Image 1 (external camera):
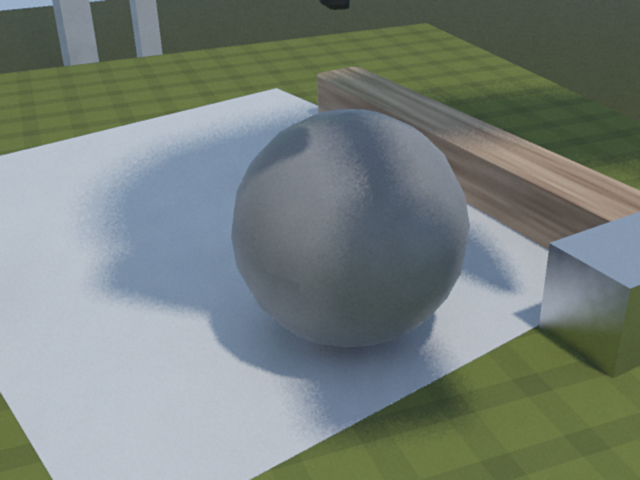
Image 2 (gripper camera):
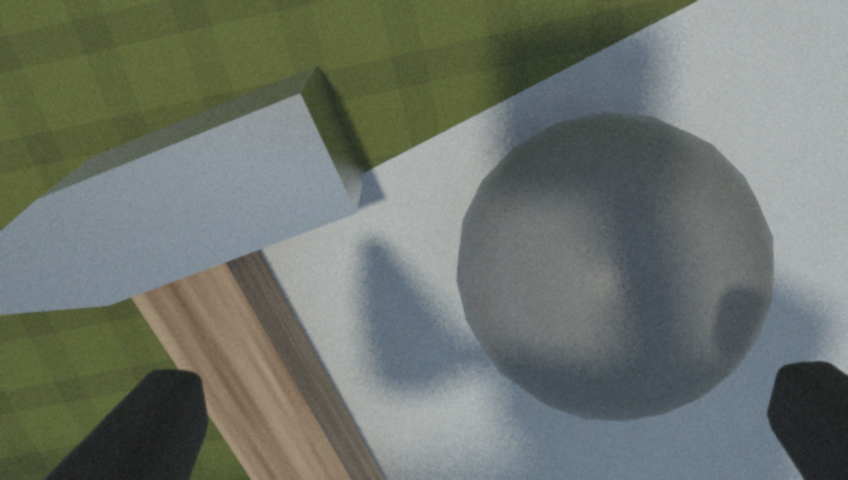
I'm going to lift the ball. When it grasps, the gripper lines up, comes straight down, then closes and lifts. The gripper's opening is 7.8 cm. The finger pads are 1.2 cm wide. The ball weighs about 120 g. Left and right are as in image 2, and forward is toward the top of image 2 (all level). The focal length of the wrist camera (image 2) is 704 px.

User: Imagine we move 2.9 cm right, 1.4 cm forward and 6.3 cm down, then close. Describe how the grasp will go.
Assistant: A finger catches its edge, and pushes it aside.
